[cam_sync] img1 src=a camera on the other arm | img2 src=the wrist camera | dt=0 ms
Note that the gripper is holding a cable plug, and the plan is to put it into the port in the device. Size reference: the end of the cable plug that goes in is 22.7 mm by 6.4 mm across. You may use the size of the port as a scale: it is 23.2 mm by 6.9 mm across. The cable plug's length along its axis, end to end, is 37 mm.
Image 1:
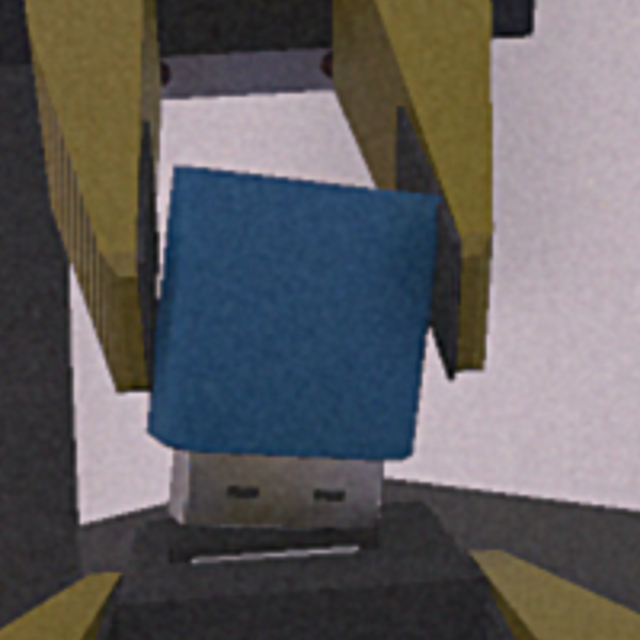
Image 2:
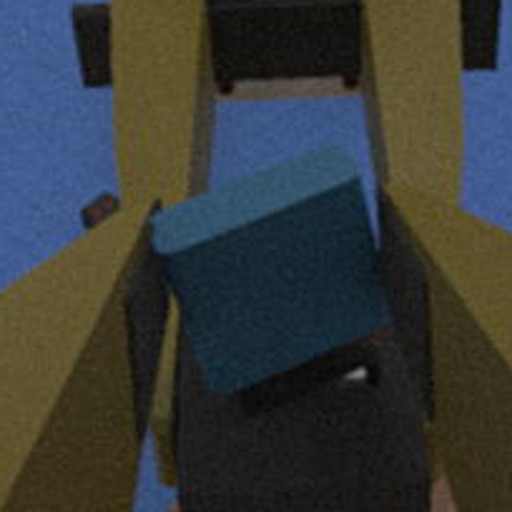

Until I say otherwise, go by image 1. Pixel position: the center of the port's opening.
(274, 548)
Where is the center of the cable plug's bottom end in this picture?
(272, 521)
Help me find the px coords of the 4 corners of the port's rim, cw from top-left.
(169, 547), (377, 532), (385, 548), (167, 564)
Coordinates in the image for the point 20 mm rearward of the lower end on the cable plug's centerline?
(292, 341)
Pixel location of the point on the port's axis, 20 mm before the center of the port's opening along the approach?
(263, 364)
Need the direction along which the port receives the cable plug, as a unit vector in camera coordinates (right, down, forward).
[0.06, 0.99, 0.12]
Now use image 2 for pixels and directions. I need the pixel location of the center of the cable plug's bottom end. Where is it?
(307, 375)
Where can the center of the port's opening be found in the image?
(306, 371)
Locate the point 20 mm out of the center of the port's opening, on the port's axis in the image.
(302, 280)
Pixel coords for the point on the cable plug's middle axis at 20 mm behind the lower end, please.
(279, 285)
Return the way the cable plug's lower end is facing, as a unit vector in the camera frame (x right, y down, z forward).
[0.24, 0.81, 0.54]
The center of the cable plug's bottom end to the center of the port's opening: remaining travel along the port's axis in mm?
2.3 mm
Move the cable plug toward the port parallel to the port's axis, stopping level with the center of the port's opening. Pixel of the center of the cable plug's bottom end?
(307, 385)
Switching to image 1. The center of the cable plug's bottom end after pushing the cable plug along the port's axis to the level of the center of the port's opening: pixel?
(274, 542)
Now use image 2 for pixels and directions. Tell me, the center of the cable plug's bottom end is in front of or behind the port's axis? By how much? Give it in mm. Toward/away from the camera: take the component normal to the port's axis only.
2.6 mm in front
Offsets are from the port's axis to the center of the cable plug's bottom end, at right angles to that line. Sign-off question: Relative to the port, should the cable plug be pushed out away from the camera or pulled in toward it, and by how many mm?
Out away from the camera, 2.6 mm
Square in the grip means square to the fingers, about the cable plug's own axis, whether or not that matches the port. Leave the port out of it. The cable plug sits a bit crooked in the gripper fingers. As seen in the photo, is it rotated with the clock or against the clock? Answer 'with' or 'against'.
against
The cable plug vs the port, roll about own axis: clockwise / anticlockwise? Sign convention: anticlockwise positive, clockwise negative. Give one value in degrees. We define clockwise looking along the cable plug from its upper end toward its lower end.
16
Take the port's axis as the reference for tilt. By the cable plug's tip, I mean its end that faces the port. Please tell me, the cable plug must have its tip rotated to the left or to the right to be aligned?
To the left.
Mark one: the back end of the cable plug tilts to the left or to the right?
left
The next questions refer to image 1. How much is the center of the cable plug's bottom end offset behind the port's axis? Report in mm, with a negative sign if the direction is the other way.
2.6
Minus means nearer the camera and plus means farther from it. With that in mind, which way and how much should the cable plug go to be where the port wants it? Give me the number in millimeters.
-2.6 mm
